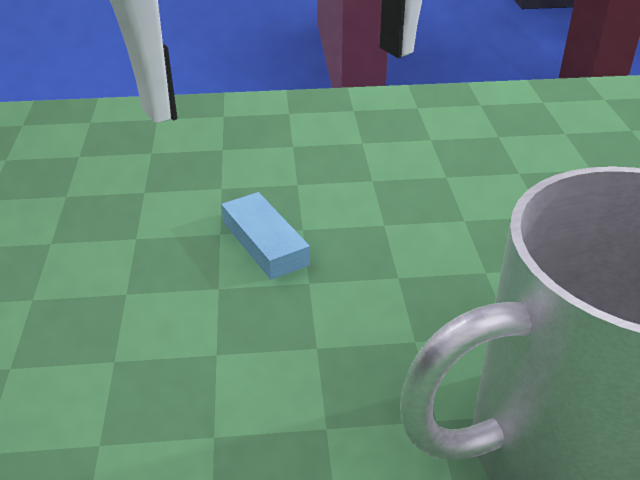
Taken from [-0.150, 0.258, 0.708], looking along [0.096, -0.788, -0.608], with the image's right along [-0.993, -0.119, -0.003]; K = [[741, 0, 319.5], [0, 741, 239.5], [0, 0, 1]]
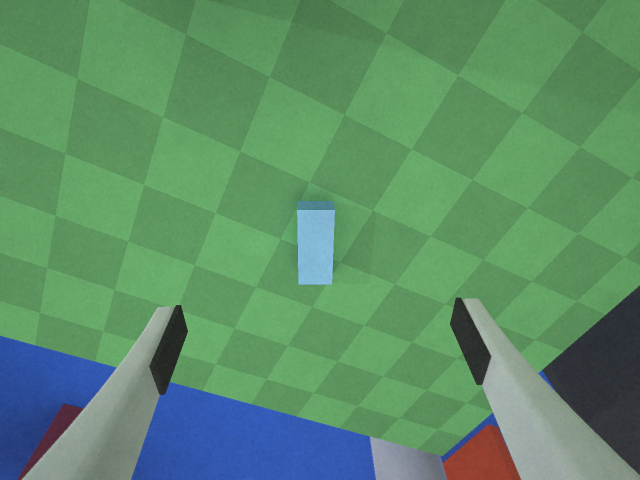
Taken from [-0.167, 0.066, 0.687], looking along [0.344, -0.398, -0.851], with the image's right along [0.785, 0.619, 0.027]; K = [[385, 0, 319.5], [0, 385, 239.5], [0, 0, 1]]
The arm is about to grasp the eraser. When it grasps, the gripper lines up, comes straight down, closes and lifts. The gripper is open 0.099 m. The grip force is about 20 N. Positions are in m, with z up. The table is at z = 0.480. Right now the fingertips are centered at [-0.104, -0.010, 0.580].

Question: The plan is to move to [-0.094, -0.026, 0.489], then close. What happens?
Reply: It's held firmly, and lifts cleanly.

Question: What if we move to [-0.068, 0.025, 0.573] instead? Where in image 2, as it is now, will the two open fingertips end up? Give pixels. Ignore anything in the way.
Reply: [321, 293] and [578, 287]

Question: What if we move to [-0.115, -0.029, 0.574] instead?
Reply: [141, 325] and [393, 318]

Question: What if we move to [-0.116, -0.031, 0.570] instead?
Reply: [139, 318] and [384, 311]

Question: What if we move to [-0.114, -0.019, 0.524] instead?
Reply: [187, 241] and [388, 236]
